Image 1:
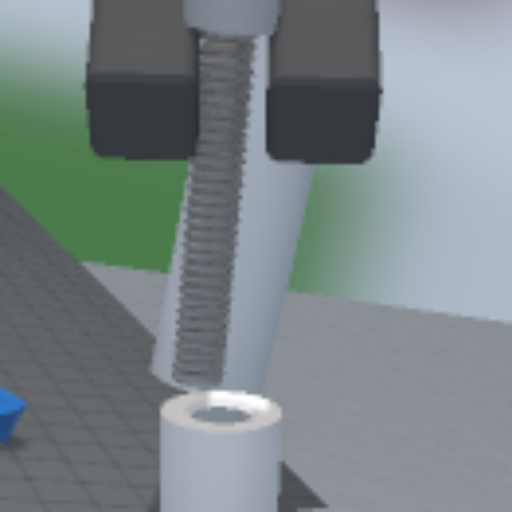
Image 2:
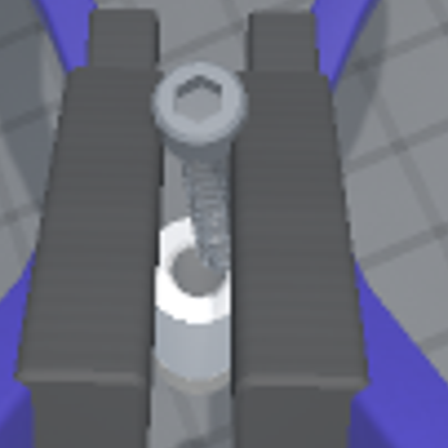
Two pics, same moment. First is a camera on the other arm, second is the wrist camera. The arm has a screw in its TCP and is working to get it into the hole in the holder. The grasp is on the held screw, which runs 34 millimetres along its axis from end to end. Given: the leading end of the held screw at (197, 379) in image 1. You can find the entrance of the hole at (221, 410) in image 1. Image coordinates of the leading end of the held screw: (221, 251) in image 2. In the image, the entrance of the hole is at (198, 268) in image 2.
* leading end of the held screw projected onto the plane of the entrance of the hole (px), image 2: (221, 262)
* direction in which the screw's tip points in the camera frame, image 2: [0.07, 0.46, 0.89]
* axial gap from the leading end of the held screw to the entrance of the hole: 3.2 mm

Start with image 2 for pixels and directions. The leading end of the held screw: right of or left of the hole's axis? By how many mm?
right, 2.3 mm

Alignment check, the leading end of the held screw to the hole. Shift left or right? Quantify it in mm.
left, 2.3 mm
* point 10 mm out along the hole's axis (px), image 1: (224, 305)
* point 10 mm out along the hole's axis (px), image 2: (199, 234)
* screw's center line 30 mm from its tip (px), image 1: (229, 28)

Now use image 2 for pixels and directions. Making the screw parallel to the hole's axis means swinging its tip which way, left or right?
left

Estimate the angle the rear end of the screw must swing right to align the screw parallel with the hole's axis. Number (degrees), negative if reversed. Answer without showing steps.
4

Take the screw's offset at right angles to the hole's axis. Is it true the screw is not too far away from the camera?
No
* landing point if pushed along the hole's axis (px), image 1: (196, 412)
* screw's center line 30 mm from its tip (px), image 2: (202, 121)

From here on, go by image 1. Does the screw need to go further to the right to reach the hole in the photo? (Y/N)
Y
